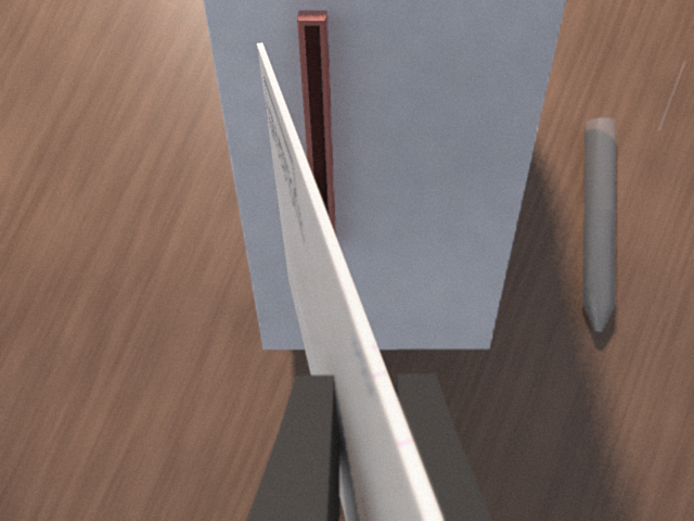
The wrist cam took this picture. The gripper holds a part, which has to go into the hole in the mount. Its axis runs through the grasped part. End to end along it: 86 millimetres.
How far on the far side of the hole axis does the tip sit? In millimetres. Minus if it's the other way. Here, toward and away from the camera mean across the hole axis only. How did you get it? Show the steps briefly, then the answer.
Tip at [277, 179], hole at [319, 156]
Gap along the axis ≈ 13.4 mm
Pushed straight in, it lands at [284, 148]
Its miss has a component of 1.7 px toward the camera
Scale that way ≈ 4.0 px/mm
Offset = 1.7 / 4.0 = 0.4 mm
=> -0.4

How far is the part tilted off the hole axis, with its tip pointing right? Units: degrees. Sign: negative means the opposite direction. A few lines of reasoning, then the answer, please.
Tip at [277, 179]
50 mm back along its center line: [327, 363]
If it were straight, that would be at [236, 375]
The difference has a component of 88.4 px right
At about 7.53 px/mm, that's 88.4 / 7.53 = 11.7 mm
Its back end leans asin(11.7 / 50) = 14° that way, so its tip points left
=> -14

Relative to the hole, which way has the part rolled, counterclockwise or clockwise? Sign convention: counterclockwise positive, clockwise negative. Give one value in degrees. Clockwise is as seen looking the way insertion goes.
+1

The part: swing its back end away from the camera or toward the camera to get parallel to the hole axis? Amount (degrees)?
away, 4°

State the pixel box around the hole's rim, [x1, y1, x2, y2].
[304, 25, 330, 254]

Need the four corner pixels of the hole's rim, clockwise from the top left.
[304, 25], [319, 25], [330, 254], [318, 254]

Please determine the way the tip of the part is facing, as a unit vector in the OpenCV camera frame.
[-0.23, -0.61, 0.76]

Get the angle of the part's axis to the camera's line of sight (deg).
30°

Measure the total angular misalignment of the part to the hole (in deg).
14°
